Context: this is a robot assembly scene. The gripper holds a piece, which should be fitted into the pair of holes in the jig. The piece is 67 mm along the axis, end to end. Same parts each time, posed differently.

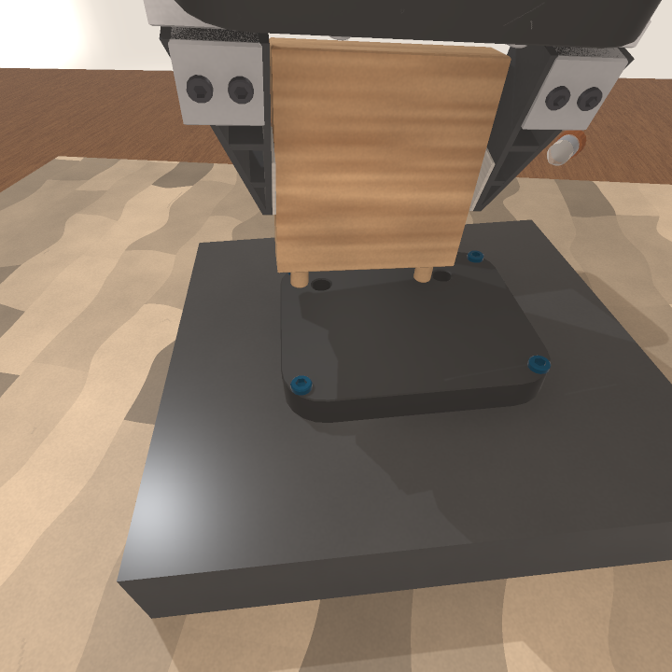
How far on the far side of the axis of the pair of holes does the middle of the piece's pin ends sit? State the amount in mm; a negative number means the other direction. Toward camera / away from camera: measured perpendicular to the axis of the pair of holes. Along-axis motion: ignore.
-4.3
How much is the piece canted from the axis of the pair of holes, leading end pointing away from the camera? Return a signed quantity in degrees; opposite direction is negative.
-1
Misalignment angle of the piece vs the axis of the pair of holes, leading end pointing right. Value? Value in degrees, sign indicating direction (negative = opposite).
-5
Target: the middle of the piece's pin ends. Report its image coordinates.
(361, 281)
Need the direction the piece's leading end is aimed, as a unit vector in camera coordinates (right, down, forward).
[-0.06, 0.74, 0.67]

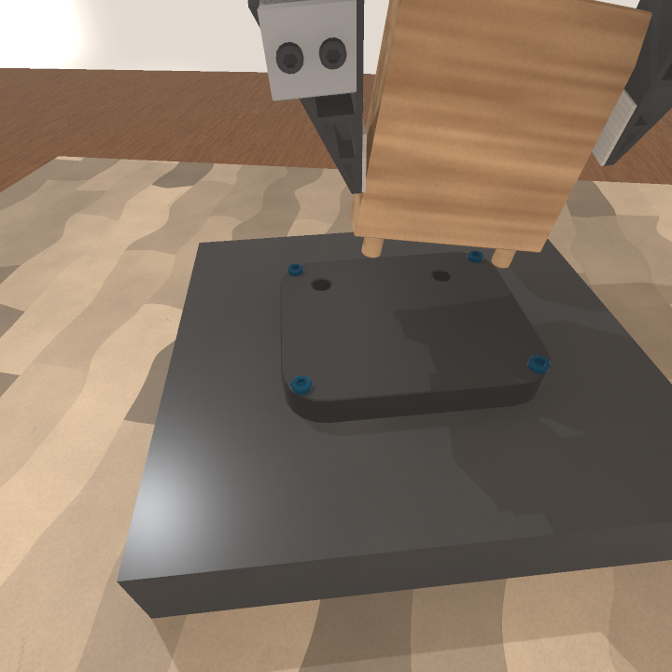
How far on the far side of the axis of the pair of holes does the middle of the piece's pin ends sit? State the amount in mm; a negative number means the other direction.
-6.4
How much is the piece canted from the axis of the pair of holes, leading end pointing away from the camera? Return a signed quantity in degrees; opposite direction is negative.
-3
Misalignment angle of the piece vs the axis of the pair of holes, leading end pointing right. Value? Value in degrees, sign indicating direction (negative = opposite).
-10
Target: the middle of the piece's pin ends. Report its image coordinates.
(436, 259)
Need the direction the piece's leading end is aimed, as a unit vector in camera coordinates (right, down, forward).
[-0.15, 0.74, 0.65]

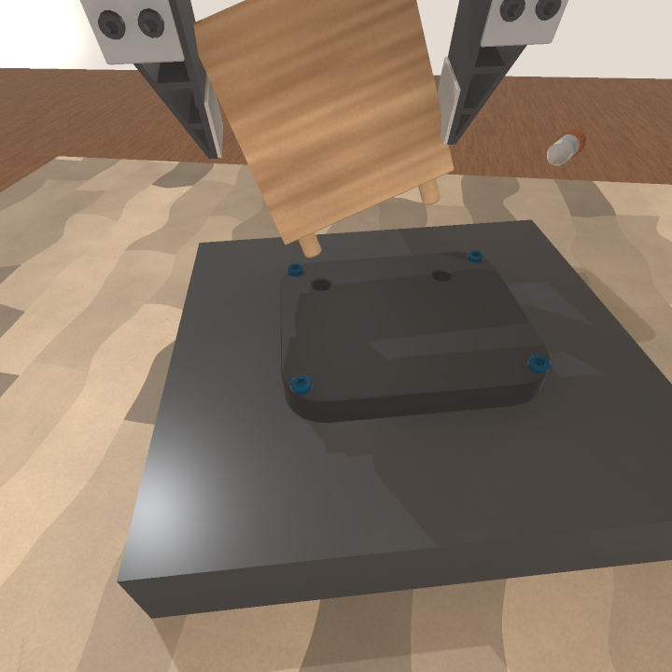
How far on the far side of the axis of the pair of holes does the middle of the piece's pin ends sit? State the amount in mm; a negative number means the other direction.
3.9
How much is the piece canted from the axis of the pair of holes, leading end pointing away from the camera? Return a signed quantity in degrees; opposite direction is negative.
-8
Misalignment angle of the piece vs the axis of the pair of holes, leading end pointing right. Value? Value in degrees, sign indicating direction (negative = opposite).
20
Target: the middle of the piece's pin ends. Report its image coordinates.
(373, 228)
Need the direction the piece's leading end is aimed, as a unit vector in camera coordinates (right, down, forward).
[0.35, 0.79, 0.51]

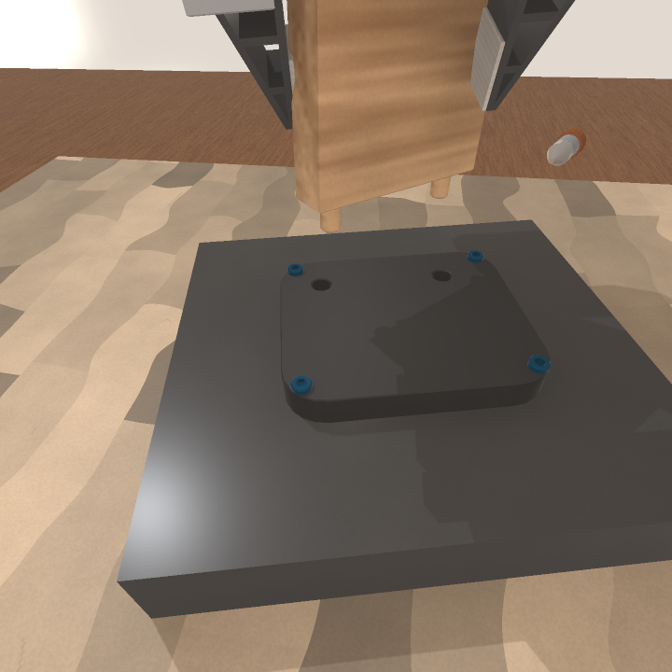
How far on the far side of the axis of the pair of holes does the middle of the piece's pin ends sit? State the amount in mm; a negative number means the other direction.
-2.5
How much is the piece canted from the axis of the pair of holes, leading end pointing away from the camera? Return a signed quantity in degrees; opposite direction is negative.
-3
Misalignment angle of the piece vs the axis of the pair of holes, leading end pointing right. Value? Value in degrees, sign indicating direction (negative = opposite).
-2
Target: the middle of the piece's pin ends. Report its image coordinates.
(388, 211)
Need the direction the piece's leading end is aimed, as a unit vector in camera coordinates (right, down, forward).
[-0.01, 0.77, 0.64]

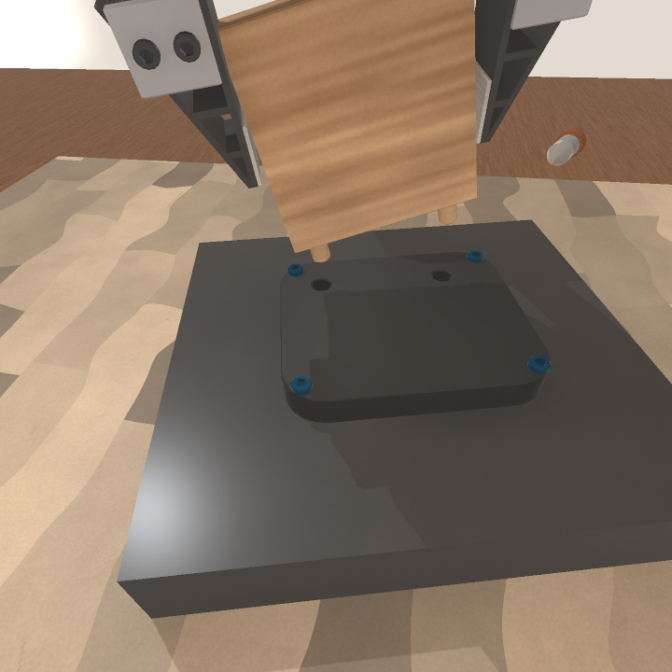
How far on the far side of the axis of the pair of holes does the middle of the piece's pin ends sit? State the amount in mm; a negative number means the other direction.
0.3
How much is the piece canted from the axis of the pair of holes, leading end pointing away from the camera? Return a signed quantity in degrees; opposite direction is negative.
5
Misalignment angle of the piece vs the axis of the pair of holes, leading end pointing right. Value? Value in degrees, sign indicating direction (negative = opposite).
11
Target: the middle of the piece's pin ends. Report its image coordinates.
(384, 239)
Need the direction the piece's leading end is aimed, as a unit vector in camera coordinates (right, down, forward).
[0.23, 0.67, 0.71]

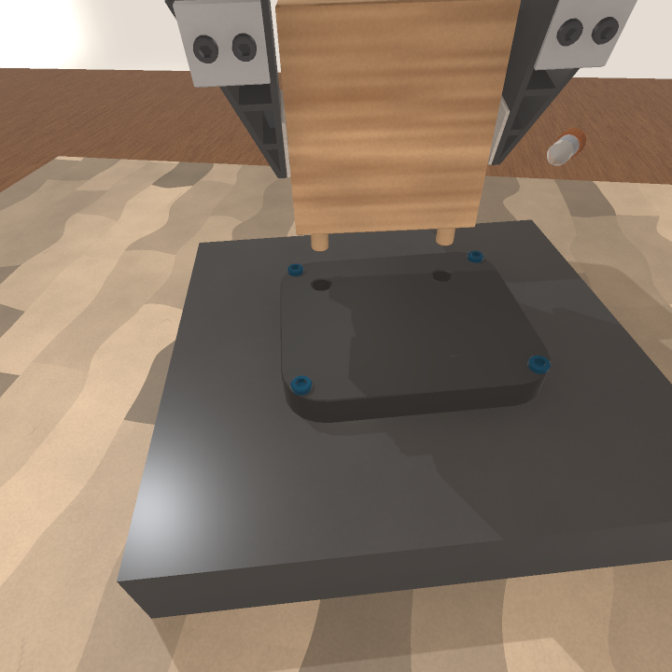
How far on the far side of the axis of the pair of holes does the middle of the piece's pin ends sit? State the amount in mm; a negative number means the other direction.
5.2
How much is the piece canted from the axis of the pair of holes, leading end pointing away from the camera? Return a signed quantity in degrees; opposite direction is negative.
0
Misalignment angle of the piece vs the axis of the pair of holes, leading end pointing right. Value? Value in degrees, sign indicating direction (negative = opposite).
0
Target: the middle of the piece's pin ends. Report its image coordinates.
(382, 245)
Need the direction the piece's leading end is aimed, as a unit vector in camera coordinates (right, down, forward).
[0.02, 0.74, 0.68]

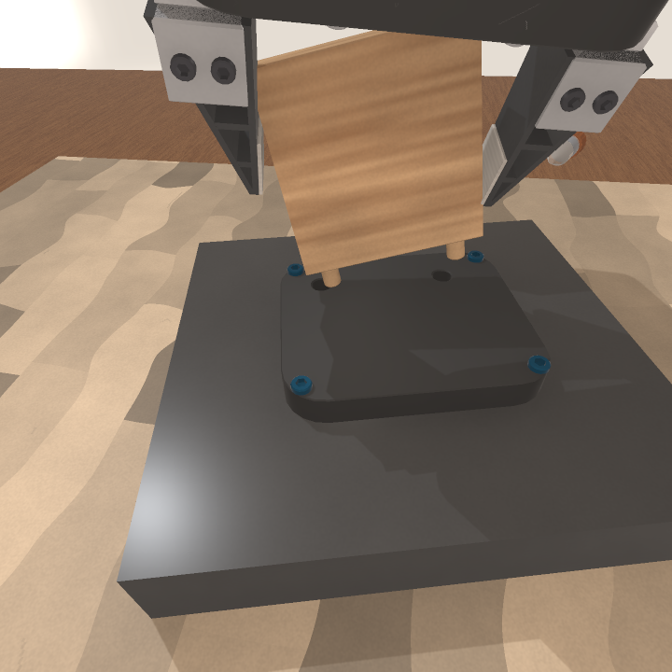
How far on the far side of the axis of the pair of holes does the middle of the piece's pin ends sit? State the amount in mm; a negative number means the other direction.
-0.3
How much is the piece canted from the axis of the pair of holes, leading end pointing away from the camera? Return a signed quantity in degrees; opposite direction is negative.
-2
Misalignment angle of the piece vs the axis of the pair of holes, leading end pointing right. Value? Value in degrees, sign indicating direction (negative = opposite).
11
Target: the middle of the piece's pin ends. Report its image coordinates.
(393, 270)
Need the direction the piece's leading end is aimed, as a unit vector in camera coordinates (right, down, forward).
[0.21, 0.76, 0.62]
